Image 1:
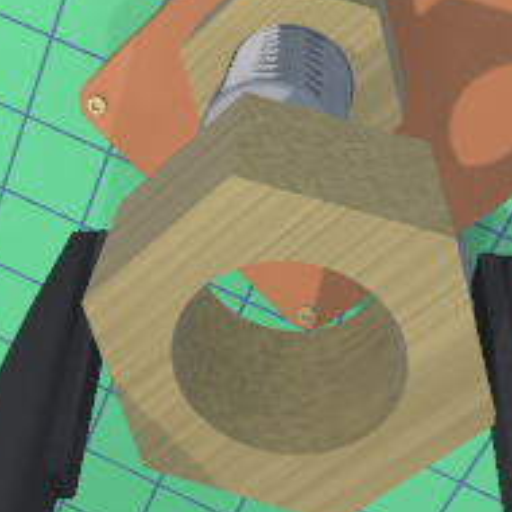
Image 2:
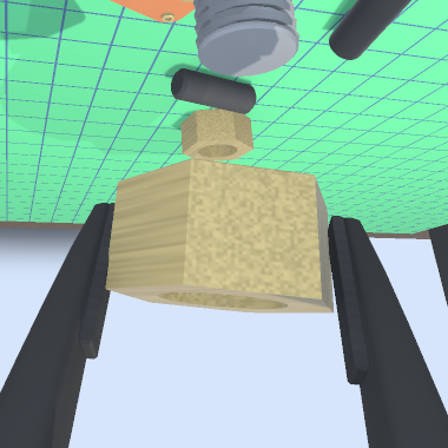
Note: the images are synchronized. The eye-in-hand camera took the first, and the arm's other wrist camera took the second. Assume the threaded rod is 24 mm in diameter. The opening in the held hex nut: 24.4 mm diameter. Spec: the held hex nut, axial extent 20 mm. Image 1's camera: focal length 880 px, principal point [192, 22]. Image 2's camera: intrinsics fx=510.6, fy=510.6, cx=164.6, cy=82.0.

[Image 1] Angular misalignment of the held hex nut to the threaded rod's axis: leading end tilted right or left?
left
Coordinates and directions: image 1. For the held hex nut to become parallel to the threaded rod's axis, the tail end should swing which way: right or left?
left
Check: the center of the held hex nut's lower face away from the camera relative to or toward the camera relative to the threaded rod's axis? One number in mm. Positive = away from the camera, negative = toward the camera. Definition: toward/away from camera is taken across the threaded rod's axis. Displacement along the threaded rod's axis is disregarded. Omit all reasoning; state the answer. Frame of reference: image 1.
-3.7
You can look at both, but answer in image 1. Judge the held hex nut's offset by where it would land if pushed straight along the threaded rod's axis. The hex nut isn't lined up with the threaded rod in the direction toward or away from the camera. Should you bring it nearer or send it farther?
Farther
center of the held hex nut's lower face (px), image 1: [291, 249]
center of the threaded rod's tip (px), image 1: [267, 148]
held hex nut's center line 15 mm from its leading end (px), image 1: [288, 327]
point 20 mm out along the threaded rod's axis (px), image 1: [245, 210]
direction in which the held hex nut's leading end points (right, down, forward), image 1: [0.12, -0.33, 0.94]
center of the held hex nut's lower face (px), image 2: [224, 194]
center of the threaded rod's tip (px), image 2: [248, 54]
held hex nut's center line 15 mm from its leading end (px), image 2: [222, 270]
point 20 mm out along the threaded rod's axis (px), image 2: [257, 135]
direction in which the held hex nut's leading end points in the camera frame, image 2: [0.08, -0.88, 0.47]
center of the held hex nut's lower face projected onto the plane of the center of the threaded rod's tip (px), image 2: [214, 60]
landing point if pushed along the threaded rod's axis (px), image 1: [316, 141]
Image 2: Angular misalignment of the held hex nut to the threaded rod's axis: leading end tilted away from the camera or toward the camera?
away
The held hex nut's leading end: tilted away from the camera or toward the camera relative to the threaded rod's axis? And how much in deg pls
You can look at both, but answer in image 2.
1.7 deg away
